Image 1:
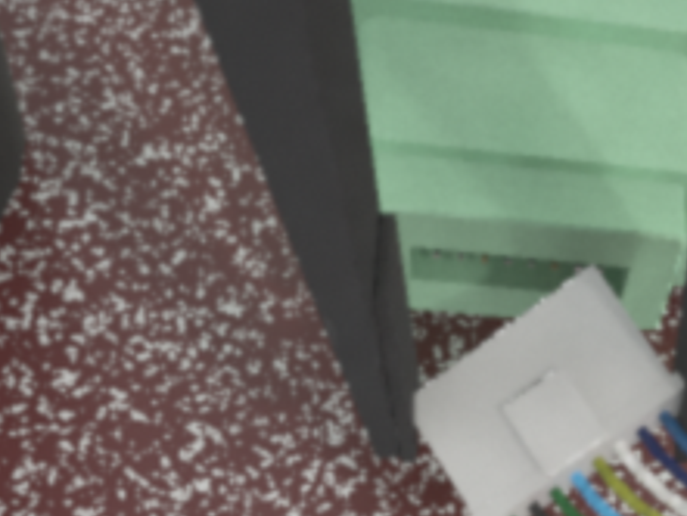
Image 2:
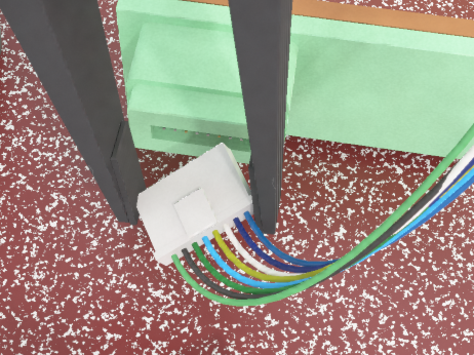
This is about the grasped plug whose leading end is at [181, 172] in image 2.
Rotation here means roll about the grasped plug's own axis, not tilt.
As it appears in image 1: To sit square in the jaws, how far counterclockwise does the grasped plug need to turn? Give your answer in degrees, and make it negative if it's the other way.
-16
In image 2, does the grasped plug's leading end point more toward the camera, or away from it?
Away
